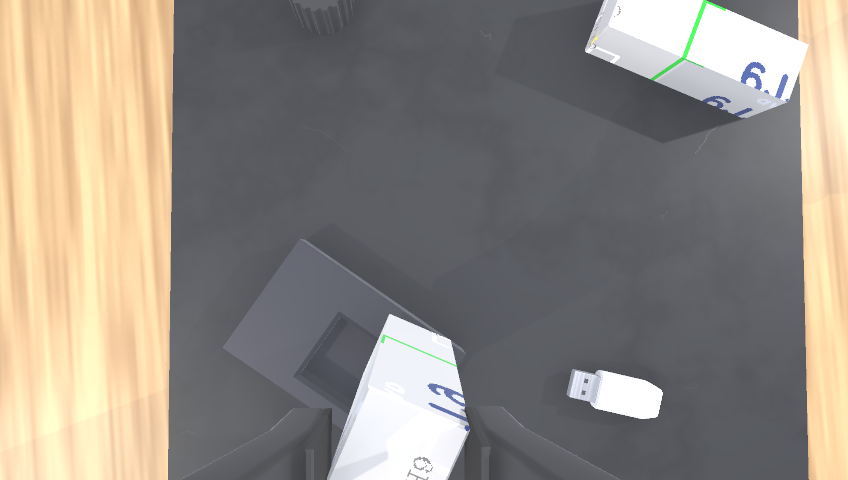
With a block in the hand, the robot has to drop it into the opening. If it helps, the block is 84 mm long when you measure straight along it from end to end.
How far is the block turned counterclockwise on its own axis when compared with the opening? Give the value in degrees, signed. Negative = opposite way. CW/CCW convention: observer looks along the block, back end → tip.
+11
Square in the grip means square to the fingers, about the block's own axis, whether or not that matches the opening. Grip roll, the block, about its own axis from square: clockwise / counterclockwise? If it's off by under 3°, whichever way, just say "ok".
Clockwise
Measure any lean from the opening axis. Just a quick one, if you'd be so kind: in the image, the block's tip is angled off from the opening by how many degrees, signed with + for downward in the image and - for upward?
-5°
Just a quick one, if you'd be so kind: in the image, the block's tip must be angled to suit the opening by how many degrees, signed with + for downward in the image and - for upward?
+5°
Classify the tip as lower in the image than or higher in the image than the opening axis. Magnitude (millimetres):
Higher, 5.3 mm
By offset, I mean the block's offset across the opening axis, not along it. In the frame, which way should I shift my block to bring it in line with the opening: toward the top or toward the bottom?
bottom
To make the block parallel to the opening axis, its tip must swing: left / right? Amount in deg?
Left, 3°
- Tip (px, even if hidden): x=406, y=356
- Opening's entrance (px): x=348, y=365
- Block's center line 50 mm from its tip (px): x=402, y=403
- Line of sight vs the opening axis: 13°
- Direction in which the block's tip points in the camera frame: [-0.01, -0.06, 1.00]
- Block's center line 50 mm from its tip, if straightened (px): x=411, y=389
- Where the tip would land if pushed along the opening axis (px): x=406, y=352
